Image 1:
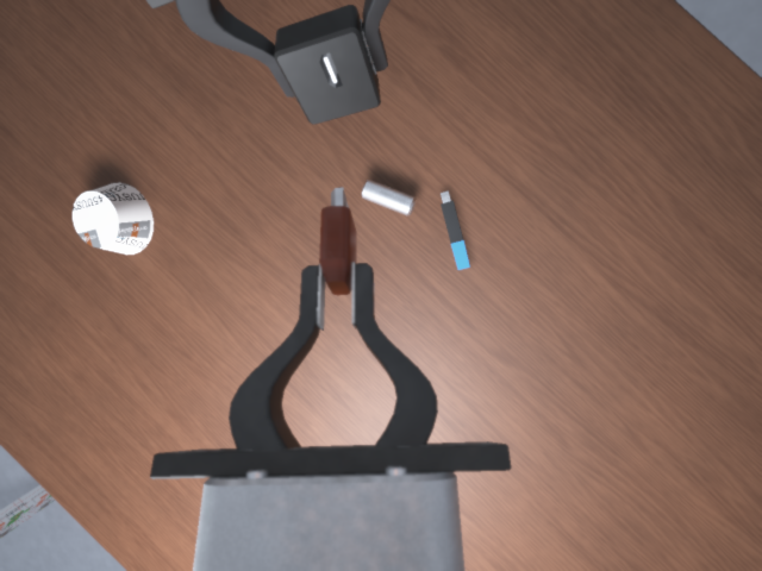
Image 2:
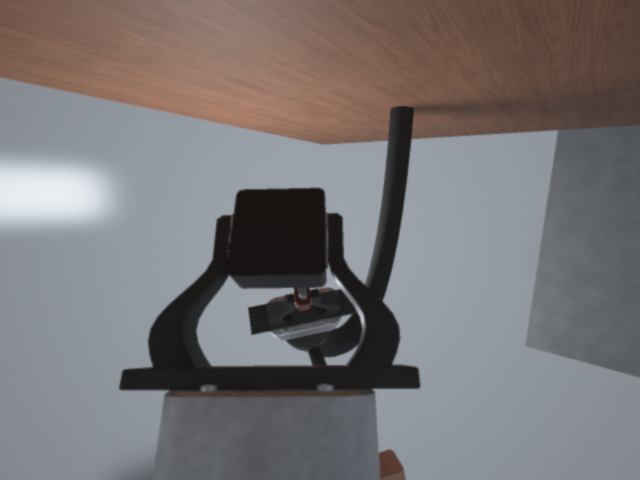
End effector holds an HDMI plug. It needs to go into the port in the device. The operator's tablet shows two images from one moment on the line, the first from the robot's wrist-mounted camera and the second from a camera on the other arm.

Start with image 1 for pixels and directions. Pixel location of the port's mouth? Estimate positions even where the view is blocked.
(330, 71)

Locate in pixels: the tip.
(340, 199)

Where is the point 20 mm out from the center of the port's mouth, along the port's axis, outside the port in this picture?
(331, 105)

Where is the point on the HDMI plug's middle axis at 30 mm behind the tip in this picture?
(338, 276)

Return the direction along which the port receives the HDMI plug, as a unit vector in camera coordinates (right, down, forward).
[-0.07, -0.90, 0.44]

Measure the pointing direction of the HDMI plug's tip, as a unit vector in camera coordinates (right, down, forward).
[-0.03, -0.93, 0.36]

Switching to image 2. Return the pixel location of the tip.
(301, 284)

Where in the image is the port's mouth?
(287, 257)

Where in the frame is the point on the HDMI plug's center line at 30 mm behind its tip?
(302, 295)

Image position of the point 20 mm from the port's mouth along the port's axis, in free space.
(293, 274)

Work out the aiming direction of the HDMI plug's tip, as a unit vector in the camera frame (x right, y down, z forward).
[0.04, -0.37, -0.93]

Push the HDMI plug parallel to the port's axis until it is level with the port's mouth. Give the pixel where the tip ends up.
(288, 241)

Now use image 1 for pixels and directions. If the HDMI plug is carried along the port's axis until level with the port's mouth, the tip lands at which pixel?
(337, 88)

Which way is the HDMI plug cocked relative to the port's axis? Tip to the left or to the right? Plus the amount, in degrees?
right, 2.2°

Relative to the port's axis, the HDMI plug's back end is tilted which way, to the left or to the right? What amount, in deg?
left, 2.2°

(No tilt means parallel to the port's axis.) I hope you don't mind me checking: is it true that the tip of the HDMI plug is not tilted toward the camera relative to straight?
No

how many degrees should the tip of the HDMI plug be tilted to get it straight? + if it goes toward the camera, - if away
-5.3°

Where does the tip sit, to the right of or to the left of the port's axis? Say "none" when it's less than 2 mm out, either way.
right

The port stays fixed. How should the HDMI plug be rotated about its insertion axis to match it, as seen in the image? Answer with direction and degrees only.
counterclockwise 10.6 degrees

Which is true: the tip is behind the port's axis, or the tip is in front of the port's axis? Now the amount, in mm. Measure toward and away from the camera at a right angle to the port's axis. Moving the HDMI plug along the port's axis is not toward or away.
behind, 7 mm

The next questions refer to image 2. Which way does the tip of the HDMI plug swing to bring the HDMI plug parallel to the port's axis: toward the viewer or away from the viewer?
away

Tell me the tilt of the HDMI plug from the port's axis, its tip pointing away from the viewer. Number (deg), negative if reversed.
-5.2

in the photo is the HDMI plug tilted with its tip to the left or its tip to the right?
right

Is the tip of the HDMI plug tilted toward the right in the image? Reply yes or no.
yes
